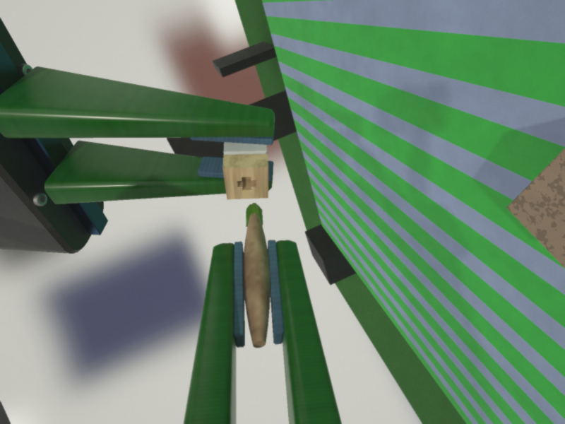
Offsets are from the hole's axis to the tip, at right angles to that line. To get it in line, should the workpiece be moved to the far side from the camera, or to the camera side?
To the camera side, 8 mm.
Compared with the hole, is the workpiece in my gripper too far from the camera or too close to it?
It's too far from the camera.
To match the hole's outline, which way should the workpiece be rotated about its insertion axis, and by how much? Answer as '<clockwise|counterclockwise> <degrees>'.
counterclockwise 10
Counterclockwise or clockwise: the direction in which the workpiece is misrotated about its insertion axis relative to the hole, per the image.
clockwise
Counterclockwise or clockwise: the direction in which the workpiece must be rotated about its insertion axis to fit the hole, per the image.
counterclockwise
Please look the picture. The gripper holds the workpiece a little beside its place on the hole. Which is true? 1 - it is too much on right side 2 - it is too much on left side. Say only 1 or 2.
1
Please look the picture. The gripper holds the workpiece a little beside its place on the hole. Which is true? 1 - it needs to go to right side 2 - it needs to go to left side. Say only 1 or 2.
2
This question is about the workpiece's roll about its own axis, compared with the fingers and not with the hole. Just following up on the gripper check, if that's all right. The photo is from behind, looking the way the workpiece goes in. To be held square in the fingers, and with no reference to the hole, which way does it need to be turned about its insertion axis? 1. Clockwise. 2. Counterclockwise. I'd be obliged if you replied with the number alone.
2
